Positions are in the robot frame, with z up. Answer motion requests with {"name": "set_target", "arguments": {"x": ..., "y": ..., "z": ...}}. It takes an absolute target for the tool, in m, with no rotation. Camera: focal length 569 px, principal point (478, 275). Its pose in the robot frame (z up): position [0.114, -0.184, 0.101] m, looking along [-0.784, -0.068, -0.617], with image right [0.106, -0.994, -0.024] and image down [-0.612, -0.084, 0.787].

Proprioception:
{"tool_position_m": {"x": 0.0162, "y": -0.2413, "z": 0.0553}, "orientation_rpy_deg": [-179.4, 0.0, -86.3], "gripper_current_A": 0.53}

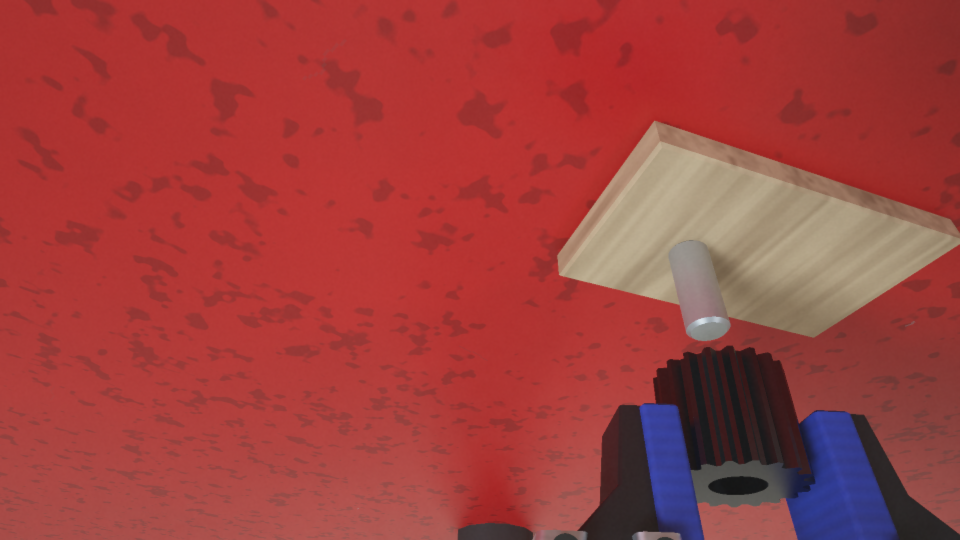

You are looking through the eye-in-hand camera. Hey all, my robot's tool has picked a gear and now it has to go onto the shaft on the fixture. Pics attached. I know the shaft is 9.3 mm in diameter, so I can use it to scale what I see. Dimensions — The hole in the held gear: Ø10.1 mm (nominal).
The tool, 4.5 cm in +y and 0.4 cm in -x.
{"name": "set_target", "arguments": {"x": 0.0122, "y": -0.1963, "z": 0.0553}}
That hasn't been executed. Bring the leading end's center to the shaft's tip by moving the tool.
{"name": "set_target", "arguments": {"x": 0.0142, "y": -0.2436, "z": 0.0428}}
